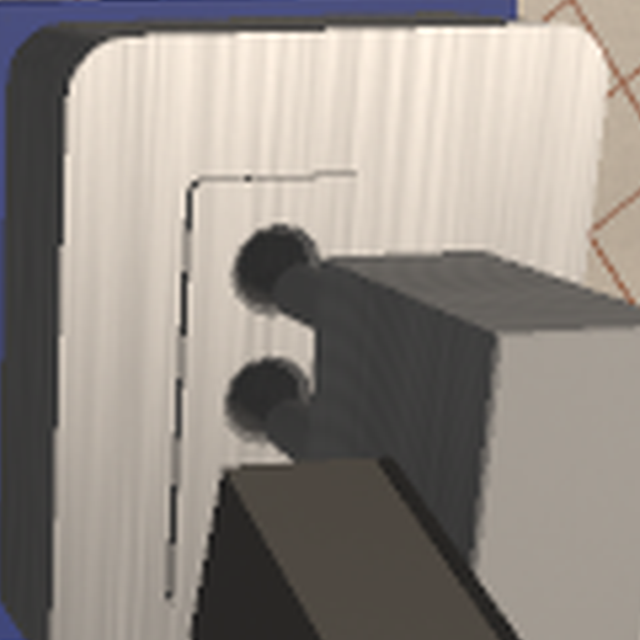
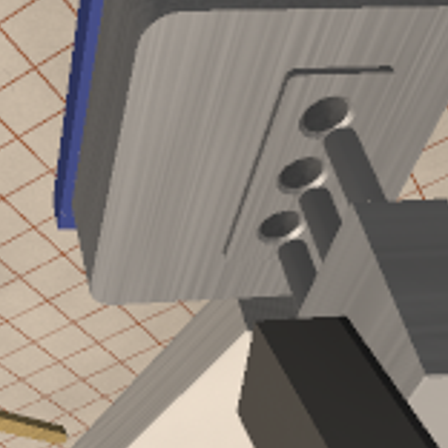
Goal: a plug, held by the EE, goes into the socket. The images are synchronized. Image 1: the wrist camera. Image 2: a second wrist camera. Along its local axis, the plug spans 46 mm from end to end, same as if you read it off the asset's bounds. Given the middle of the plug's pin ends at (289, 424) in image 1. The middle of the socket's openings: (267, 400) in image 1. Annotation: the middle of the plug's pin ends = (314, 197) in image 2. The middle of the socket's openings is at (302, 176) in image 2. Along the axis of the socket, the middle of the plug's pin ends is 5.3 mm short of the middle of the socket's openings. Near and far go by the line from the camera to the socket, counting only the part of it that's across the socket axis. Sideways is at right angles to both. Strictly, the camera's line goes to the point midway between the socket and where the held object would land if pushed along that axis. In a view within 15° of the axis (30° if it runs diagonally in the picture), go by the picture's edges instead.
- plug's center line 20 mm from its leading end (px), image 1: (389, 490)
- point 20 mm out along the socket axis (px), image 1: (361, 462)
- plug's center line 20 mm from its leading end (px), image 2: (354, 298)
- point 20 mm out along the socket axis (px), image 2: (341, 273)
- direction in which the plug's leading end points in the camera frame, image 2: [-0.12, -0.82, 0.57]
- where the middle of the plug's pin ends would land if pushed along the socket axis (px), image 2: (304, 172)
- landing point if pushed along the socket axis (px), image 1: (266, 409)

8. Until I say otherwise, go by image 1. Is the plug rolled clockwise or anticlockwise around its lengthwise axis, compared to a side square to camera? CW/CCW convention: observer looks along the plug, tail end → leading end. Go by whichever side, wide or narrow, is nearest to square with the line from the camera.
anticlockwise

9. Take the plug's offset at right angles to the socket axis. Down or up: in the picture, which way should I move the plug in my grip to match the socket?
up

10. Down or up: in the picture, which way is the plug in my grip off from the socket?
down

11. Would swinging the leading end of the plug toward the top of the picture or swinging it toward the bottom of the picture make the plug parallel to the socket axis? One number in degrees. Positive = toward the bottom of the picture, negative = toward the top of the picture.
0.0
